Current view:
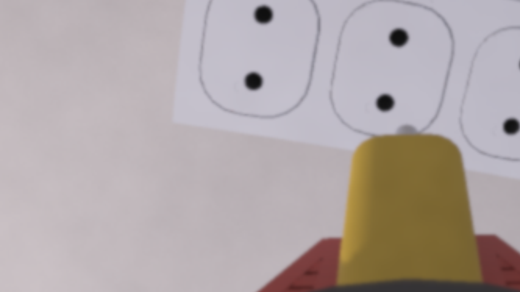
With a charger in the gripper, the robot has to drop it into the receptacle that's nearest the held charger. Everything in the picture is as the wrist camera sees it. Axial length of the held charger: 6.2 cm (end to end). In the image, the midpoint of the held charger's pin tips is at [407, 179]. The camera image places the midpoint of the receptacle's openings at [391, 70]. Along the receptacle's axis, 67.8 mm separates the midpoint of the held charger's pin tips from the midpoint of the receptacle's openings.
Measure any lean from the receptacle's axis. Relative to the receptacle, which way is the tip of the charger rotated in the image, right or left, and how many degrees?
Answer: Right, 4 degrees

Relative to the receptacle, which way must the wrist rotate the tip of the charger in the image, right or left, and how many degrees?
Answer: Left, 4 degrees

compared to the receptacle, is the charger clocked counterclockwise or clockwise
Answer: counterclockwise

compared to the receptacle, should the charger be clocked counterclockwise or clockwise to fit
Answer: clockwise

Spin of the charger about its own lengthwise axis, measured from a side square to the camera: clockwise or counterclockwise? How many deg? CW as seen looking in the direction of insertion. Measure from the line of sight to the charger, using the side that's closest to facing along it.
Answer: 0°

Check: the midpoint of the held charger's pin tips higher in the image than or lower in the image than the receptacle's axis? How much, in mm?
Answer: Lower, 4.7 mm

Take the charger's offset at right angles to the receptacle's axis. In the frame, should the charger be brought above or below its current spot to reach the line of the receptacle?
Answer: Above

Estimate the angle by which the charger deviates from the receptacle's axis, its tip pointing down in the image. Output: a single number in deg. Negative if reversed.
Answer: -8

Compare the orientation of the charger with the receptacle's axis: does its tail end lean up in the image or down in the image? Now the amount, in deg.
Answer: Down, 8°
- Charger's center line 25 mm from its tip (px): [409, 259]
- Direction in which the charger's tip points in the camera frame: [-0.02, -0.57, 0.82]
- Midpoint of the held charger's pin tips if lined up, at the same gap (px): [411, 155]
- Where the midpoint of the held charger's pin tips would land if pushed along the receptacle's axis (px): [389, 86]
